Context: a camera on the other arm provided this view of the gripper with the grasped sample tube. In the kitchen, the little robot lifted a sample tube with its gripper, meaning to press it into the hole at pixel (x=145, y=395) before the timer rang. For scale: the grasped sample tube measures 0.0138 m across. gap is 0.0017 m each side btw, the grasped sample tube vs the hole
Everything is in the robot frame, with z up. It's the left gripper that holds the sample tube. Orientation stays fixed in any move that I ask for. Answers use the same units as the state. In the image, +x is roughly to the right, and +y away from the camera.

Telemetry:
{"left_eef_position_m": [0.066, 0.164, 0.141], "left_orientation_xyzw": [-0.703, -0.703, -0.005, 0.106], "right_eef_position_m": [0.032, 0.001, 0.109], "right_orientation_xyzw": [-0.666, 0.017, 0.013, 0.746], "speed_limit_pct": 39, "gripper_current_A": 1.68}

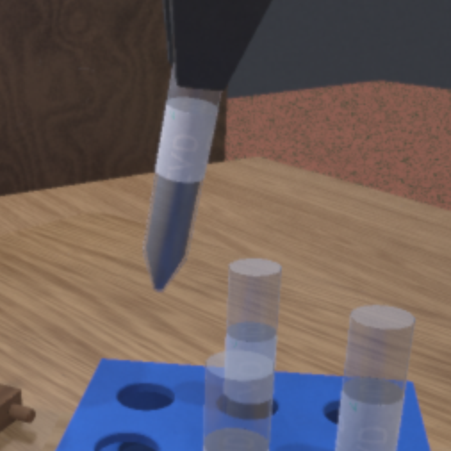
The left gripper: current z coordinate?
0.141
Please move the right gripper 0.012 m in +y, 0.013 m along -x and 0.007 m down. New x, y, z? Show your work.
Now at [0.032, 0.001, 0.109]
Move by [-0.013, 0.012, -0.007]
x: 0.032 - 0.013 = 0.019
y: 0.001 + 0.012 = 0.013
z: 0.109 - 0.007 = 0.102
So: [0.019, 0.013, 0.102]
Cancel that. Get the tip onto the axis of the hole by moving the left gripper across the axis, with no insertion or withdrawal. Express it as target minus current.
[-0.006, -0.020, 0.000]
